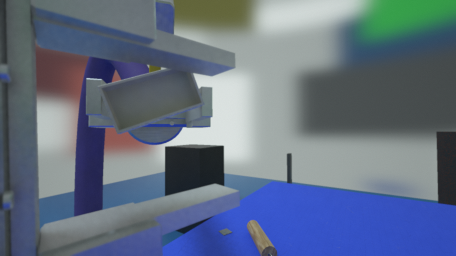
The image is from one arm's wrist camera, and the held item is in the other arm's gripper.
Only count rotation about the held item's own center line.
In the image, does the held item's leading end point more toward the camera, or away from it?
Toward

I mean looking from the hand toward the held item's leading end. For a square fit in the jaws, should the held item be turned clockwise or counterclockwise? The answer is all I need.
Counterclockwise

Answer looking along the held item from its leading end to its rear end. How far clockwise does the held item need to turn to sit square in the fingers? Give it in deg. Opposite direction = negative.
21

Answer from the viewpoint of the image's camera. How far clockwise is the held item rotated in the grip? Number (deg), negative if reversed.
-21
